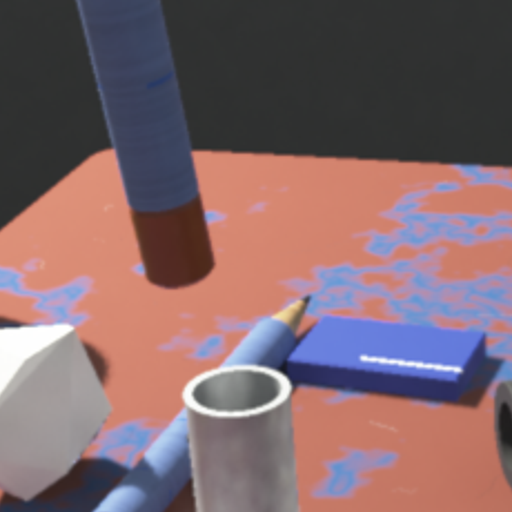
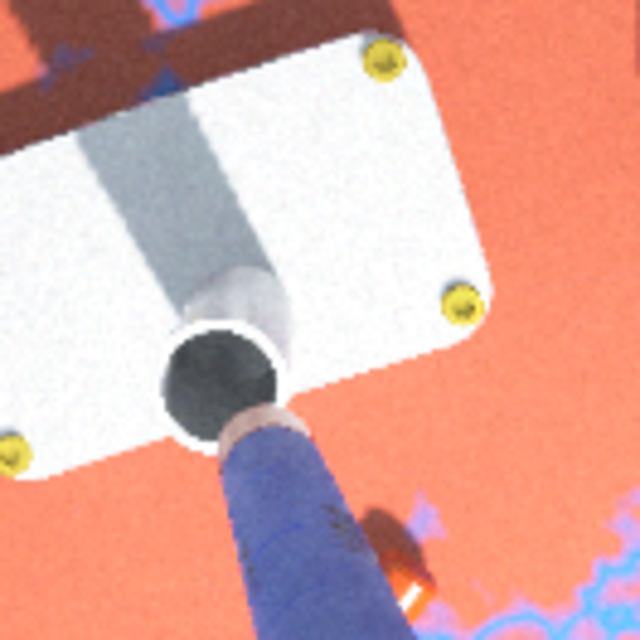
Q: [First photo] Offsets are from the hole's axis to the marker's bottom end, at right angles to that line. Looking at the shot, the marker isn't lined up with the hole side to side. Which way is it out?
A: Left

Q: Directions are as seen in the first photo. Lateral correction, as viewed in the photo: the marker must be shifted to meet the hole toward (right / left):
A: Right

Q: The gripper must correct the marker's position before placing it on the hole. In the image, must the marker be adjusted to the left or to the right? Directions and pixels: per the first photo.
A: To the right

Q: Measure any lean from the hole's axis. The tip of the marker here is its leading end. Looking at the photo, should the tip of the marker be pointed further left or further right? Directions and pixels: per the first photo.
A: It should be pointed further left.

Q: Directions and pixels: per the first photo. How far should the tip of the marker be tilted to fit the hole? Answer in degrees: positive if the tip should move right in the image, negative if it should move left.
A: -6°

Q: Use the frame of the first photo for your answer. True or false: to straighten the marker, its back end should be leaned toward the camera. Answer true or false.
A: false

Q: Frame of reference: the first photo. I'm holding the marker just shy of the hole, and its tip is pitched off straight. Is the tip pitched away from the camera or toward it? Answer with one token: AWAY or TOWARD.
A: AWAY

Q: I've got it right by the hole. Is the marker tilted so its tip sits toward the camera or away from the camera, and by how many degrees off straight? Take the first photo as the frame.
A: Tip away from the camera, 3°

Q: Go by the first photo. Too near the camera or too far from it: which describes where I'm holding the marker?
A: Too far from it.
